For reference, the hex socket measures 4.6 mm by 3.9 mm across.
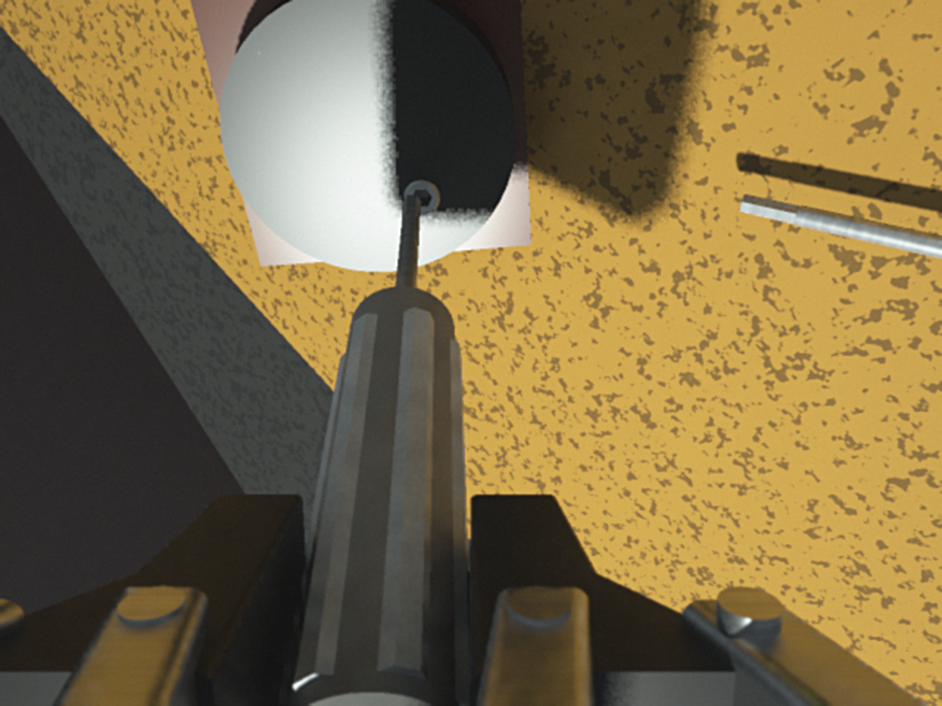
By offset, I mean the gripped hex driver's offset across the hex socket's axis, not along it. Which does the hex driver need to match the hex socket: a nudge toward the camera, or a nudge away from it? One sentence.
It needs a nudge away from the camera.
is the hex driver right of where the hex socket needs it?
no
